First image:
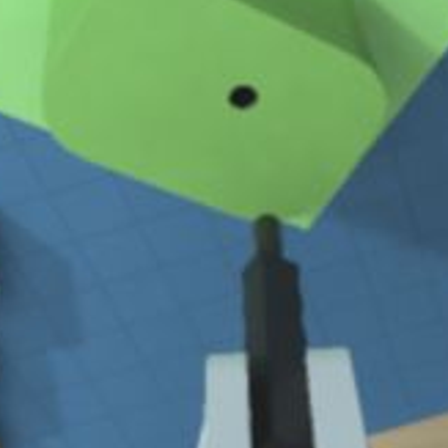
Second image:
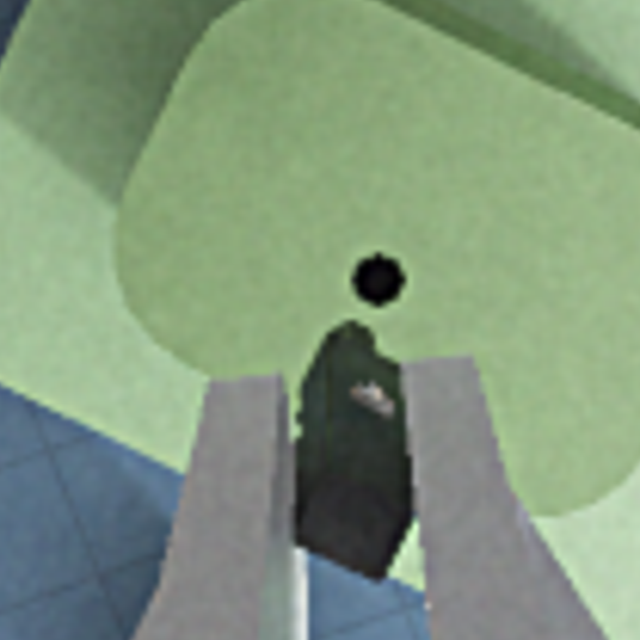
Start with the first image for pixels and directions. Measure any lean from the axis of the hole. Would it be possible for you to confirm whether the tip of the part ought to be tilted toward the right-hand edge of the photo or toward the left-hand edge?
It ought to be tilted toward the left-hand edge.
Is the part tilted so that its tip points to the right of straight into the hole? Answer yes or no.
yes
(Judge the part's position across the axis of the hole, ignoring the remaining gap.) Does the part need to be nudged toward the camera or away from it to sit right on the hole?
Toward it
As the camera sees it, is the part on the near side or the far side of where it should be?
the far side
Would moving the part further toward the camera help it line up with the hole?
Yes
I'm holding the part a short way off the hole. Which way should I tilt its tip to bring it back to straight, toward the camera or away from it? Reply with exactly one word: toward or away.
toward
